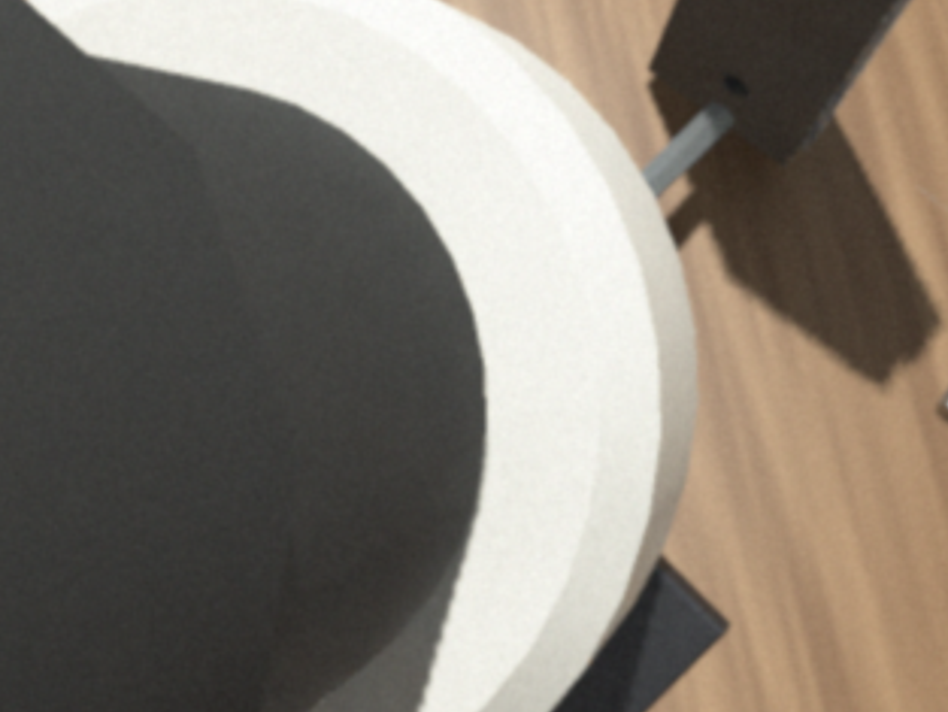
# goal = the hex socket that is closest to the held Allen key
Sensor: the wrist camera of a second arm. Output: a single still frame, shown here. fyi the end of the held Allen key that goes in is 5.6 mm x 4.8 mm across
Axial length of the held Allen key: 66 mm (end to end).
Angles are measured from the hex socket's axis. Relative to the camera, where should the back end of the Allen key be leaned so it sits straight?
Away from the camera
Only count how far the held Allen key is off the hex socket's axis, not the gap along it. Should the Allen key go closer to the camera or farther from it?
Farther
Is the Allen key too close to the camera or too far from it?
Too close
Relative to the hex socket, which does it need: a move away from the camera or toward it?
away
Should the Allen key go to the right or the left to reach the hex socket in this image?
The left
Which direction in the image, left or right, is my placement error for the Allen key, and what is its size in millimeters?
Right, 1 mm
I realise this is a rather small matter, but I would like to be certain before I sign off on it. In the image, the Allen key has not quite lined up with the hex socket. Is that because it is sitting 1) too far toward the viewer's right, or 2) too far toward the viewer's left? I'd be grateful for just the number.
1
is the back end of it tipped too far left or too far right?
left
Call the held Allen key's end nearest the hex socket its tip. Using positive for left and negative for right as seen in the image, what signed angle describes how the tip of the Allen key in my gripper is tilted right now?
-6.6°
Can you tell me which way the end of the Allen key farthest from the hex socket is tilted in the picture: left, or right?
Left
